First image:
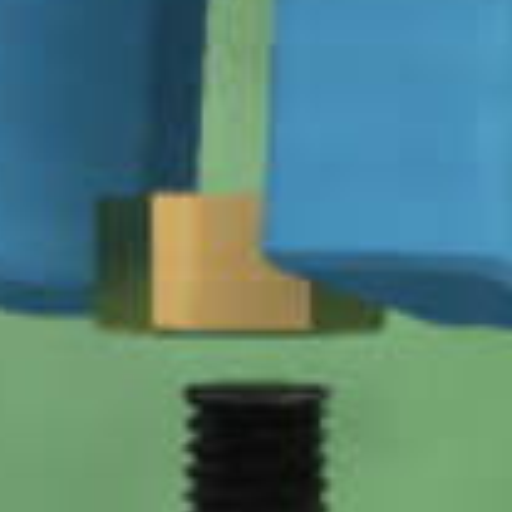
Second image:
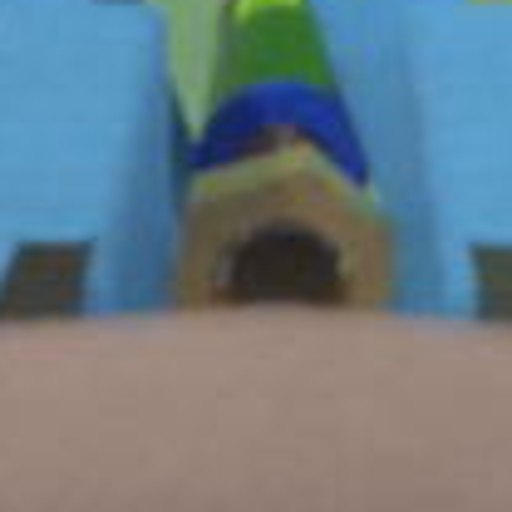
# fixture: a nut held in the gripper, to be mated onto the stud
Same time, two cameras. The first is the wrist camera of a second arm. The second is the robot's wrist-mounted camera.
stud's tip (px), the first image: [257, 386]
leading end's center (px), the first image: [239, 331]
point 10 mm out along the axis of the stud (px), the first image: [259, 130]
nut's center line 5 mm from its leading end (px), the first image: [240, 200]
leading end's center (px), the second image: [281, 253]
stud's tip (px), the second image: [282, 282]
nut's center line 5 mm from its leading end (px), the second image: [281, 286]
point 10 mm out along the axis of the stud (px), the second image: [281, 353]
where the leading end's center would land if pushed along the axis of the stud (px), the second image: [281, 239]
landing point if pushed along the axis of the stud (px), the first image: [238, 390]
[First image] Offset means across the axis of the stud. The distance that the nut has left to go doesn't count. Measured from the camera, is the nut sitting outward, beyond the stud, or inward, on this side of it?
Inward
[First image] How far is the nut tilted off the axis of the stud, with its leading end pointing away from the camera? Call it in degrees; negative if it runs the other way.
0
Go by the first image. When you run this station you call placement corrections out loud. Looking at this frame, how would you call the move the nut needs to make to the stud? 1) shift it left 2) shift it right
2
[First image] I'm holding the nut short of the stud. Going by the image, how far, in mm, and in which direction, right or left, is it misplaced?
0.7 mm, left
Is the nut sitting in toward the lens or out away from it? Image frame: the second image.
in
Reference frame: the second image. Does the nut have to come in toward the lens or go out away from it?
out
